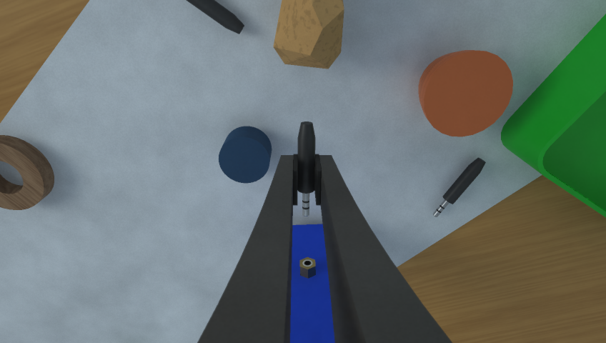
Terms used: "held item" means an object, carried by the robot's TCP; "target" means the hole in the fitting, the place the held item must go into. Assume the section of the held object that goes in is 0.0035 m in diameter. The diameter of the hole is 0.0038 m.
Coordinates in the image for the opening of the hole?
(307, 263)

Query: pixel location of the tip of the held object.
(305, 215)

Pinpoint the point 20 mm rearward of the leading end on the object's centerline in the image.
(306, 178)

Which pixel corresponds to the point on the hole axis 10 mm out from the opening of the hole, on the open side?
(307, 248)

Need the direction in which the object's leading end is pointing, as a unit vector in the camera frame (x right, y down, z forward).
[0.00, 0.92, 0.38]

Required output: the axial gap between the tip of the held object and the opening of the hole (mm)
32.9

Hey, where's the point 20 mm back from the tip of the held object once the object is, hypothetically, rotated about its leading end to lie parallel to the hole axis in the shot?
(304, 179)

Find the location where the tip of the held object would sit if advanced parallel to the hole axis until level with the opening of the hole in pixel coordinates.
(307, 266)

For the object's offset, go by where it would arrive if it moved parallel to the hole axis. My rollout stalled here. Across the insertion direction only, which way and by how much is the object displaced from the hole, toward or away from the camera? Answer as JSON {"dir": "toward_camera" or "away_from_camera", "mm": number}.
{"dir": "toward_camera", "mm": 2.6}

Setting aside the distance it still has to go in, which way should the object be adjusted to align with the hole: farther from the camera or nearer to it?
Farther

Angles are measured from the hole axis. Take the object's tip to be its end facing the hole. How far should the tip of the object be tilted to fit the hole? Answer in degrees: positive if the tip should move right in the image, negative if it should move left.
+2.3°

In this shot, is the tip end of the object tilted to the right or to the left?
It's tilted to the left.

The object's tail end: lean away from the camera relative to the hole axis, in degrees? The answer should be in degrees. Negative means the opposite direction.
4.4

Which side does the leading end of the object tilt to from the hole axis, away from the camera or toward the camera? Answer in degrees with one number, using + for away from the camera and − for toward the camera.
-4.4
